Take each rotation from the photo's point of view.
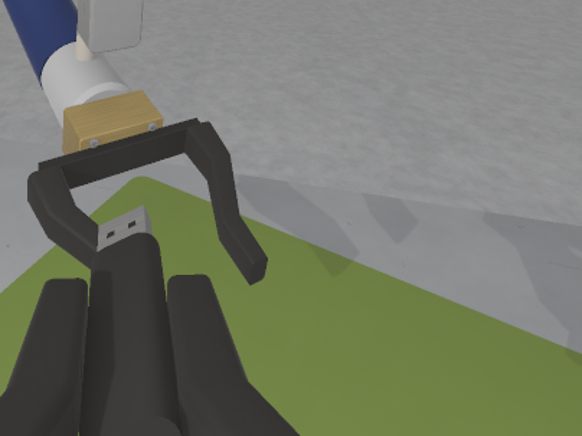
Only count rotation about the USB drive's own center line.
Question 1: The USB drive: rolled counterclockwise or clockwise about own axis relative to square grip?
counterclockwise
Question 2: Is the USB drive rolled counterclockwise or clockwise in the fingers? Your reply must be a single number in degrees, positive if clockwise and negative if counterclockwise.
-24
